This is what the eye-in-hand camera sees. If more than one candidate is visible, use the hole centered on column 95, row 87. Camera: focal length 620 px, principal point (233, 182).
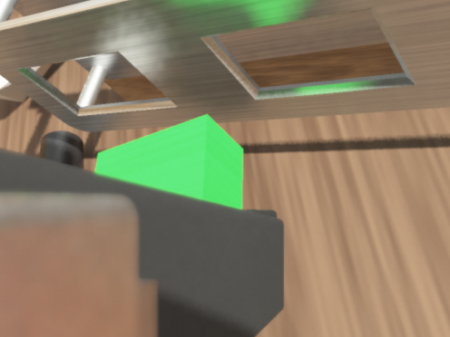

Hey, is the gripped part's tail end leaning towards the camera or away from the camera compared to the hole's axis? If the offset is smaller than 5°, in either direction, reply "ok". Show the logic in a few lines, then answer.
Leading end at (170, 148)
10 mm back along its center line: (166, 187)
If it were straight, that would be at (156, 188)
The difference has a component of 3.4 px towards the camera
At about 1.59 px/mm, that's 3.4 / 1.59 = 2.1 mm
Its tail end leans asin(2.1 / 10) = 12° that way, so its leading end points away from the camera
Answer: towards
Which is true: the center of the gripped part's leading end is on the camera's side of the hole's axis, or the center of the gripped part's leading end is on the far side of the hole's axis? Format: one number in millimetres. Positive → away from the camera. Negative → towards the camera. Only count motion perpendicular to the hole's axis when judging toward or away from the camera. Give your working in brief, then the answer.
Leading end at (170, 148), hole at (95, 87)
Gap along the axis ≈ 18.9 mm
Pushed straight in, it lands at (194, 78)
Its miss has a component of 45.4 px towards the camera
Scale that way ≈ 1.88 px/mm
Offset = 45.4 / 1.88 = 24.1 mm
Answer: -24.1
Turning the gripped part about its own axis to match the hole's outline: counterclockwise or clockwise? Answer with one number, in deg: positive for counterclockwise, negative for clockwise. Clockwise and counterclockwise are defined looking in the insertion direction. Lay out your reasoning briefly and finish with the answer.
Across its leading end, its midline runs from (121, 164) to (222, 130)
Matched to the hole, that would run from (121, 164) to (222, 130)
So it's rolled about 0°
Answer: 0
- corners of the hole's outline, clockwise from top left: (24, 71), (117, 56), (169, 104), (77, 112)
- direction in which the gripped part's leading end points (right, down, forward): [0.02, -0.86, 0.52]
